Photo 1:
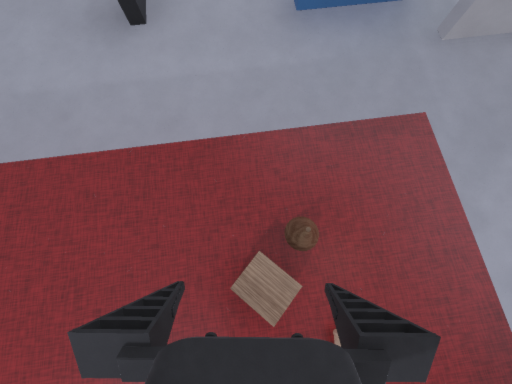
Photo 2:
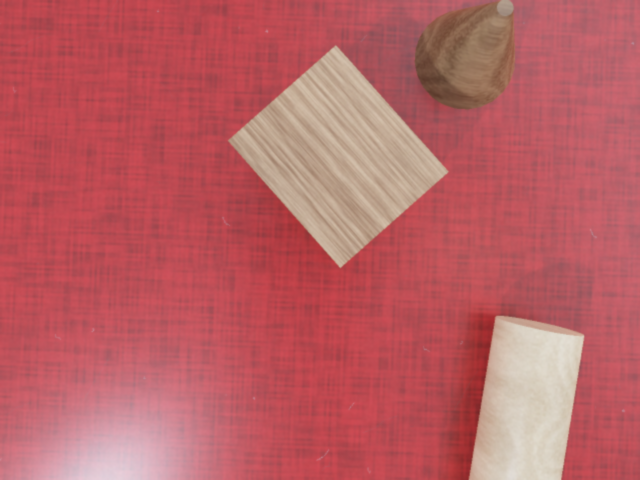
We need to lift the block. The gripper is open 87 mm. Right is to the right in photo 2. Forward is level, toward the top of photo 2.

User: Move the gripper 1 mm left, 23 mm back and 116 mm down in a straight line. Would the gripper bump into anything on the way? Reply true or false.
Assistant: false
